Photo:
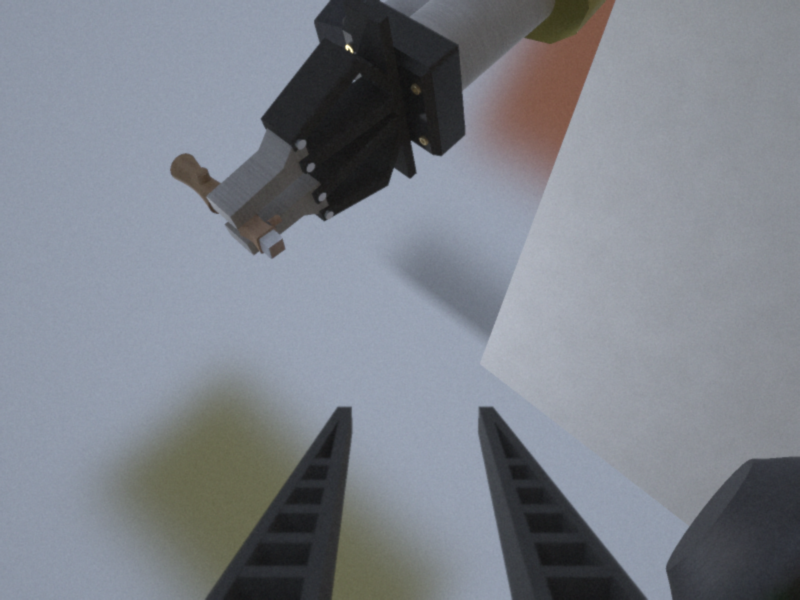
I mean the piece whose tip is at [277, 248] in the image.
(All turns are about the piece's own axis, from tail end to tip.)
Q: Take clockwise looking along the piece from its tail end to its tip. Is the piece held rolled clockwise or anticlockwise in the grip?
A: Anticlockwise
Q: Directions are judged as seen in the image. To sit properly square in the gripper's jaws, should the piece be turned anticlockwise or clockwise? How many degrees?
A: Anticlockwise, 9 degrees
